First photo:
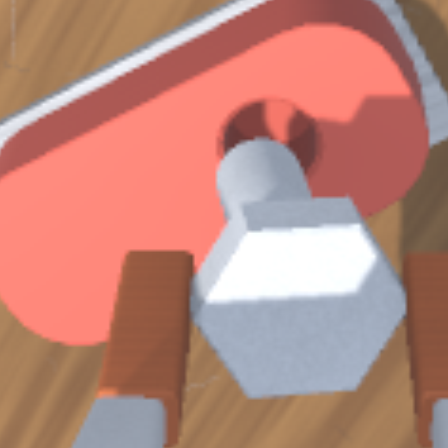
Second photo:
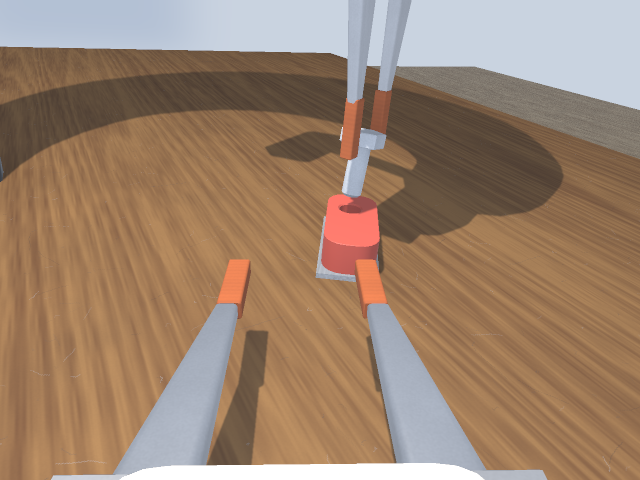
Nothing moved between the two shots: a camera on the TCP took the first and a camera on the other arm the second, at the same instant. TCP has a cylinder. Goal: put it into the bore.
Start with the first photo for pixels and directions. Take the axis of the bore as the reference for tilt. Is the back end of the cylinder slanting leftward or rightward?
It slants rightward.
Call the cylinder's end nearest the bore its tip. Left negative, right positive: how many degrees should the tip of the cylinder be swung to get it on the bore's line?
10°
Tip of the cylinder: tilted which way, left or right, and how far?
10° to the left
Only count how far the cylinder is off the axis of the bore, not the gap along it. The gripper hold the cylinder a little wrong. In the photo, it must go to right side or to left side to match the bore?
Right side
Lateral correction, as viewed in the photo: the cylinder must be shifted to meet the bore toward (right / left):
Right
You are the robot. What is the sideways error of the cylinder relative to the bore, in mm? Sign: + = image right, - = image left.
-1.6 mm
